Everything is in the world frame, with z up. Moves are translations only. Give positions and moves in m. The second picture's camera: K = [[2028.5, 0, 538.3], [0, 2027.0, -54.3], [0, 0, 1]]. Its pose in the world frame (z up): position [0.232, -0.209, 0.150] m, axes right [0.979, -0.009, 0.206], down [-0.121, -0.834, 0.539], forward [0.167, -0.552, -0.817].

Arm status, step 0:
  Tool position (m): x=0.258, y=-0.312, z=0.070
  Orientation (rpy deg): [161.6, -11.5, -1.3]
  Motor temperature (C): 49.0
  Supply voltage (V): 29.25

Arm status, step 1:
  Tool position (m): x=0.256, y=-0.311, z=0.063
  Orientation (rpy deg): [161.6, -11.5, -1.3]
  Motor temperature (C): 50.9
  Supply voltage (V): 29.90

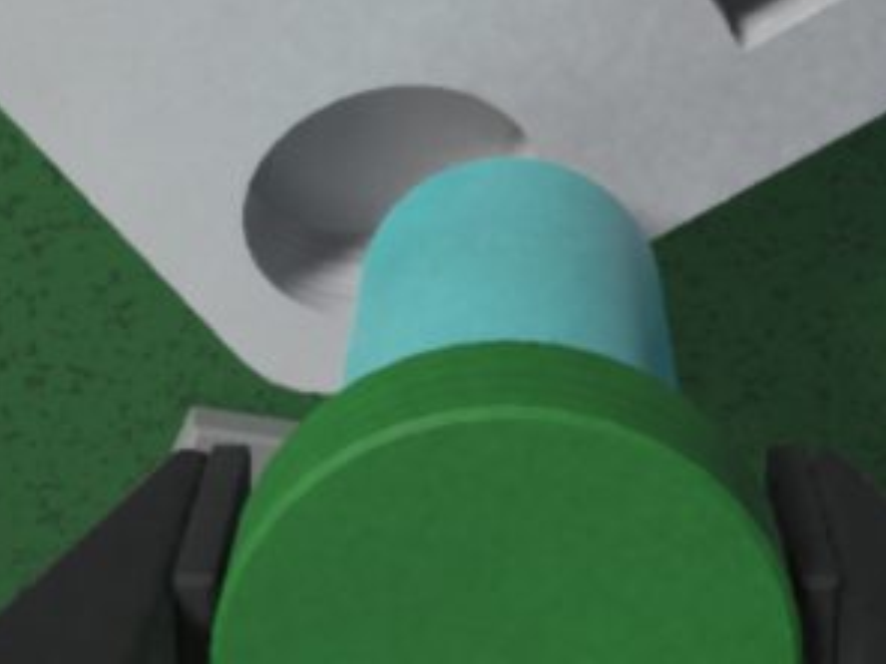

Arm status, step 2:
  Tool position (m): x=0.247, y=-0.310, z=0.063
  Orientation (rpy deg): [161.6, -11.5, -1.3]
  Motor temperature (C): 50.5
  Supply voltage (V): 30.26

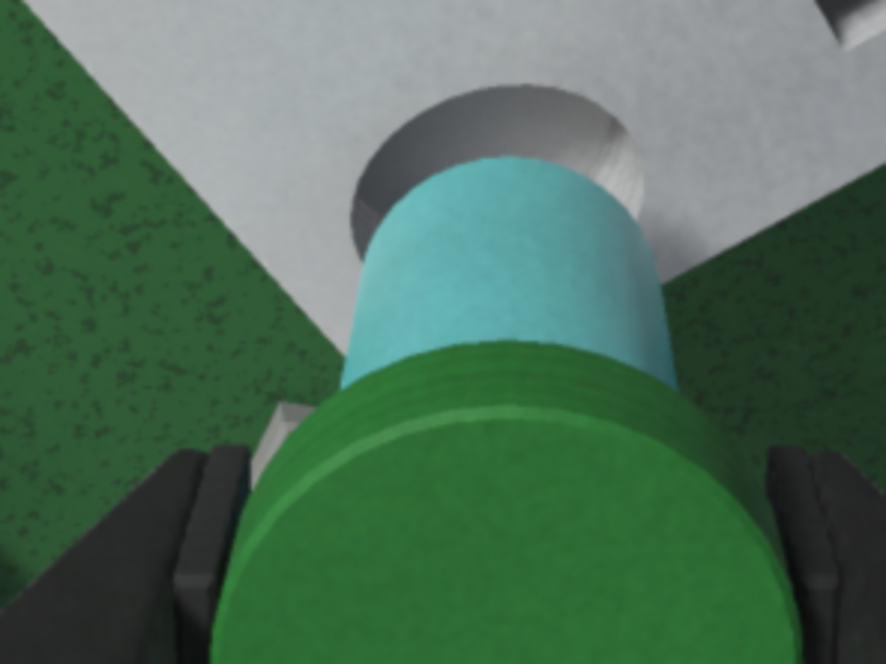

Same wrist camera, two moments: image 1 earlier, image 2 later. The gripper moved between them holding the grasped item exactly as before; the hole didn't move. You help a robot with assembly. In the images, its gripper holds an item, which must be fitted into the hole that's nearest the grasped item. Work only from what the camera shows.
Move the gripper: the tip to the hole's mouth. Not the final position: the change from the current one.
x=0.002, y=-0.001, z=-0.013
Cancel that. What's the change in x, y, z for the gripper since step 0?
x=-0.011, y=0.002, z=-0.007
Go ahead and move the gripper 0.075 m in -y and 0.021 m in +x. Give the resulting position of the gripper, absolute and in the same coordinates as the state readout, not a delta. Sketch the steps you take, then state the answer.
Now at x=0.247, y=-0.310, z=0.063
Move by x=0.021, y=-0.075, z=0.000
x: 0.247 + 0.021 = 0.268
y: -0.310 - 0.075 = -0.385
z: 0.063 + 0.000 = 0.063
=> x=0.268, y=-0.385, z=0.063
